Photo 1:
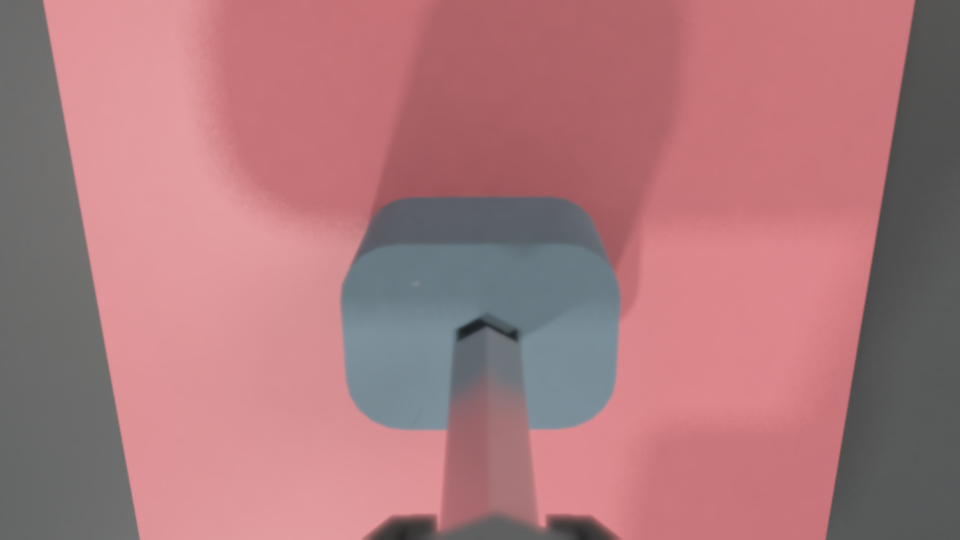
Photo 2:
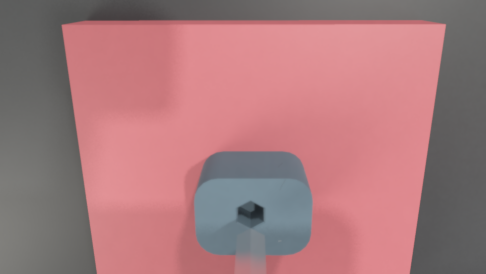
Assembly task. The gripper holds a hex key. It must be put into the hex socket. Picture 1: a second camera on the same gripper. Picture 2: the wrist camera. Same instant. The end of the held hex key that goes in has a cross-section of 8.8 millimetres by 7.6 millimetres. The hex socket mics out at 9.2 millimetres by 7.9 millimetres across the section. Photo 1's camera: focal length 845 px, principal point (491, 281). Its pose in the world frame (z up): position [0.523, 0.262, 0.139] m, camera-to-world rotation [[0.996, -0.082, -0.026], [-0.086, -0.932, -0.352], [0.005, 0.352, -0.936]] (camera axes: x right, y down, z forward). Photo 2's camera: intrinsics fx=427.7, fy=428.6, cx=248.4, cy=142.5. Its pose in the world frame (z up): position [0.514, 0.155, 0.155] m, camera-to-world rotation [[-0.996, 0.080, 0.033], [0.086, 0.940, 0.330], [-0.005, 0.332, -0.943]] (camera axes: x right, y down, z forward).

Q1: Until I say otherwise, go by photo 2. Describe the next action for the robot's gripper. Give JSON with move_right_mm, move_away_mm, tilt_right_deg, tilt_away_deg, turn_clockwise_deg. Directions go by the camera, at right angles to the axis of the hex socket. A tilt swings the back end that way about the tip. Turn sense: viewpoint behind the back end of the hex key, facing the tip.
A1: {"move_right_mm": -0.1, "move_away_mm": -2.8, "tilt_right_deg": 0, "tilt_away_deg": 0, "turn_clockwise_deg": 0}
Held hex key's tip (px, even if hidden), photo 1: (486, 360)
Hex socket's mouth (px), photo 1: (487, 347)
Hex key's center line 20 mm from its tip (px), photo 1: (488, 454)
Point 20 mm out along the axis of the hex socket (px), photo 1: (487, 429)
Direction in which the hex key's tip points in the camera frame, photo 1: [-0.01, -0.35, 0.94]
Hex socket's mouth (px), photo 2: (250, 215)
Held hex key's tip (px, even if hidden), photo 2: (250, 241)
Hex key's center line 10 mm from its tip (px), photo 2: (250, 262)
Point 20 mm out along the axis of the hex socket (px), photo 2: (250, 254)
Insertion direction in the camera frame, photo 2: [0.00, -0.33, 0.94]
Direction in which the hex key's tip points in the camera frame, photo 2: [0.01, -0.33, 0.94]
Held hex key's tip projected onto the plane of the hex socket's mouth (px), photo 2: (250, 223)
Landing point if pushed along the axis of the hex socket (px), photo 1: (486, 327)

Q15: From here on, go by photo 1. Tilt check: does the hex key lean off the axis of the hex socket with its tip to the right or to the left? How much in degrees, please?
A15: 0°
